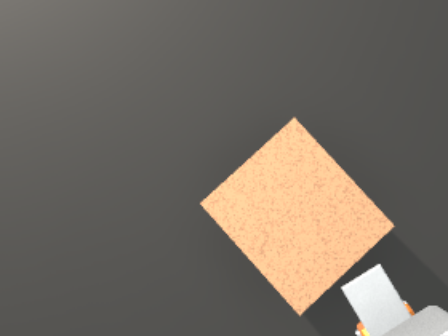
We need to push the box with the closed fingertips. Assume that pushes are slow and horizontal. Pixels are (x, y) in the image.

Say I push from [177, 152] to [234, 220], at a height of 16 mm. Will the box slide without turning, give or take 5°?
No
